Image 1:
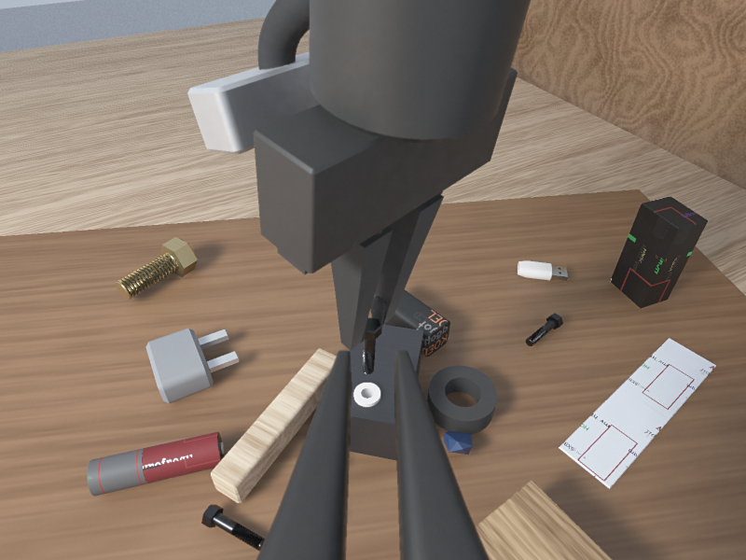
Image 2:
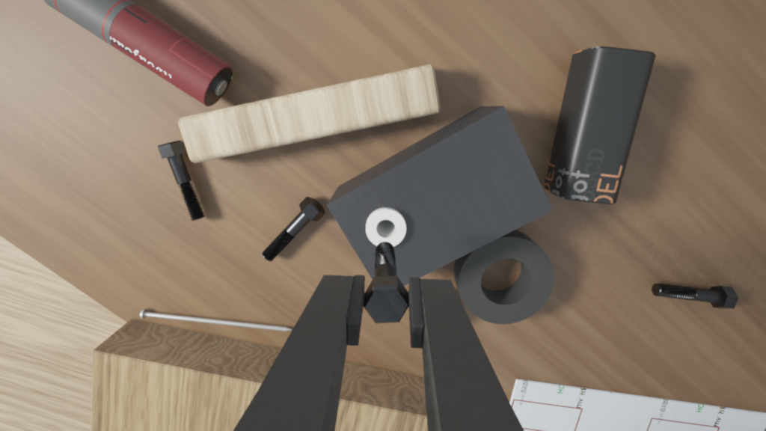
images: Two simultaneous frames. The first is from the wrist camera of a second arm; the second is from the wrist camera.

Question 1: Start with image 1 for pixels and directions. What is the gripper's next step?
Tilt the held bolt's back end 2° left, pivoting on its tip. Then slide it straight in.
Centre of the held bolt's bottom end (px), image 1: (368, 370)
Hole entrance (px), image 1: (367, 393)
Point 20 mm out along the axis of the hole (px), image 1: (367, 369)
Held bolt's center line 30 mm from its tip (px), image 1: (370, 329)
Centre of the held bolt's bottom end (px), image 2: (385, 250)
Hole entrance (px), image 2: (385, 228)
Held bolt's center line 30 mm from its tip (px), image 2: (386, 298)
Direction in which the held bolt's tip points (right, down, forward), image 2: [-0.01, -0.29, 0.96]
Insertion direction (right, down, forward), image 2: [0.02, -0.26, 0.96]
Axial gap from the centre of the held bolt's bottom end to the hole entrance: 19.7 mm
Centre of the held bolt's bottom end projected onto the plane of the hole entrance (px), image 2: (385, 230)
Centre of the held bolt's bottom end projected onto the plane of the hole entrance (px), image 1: (368, 393)
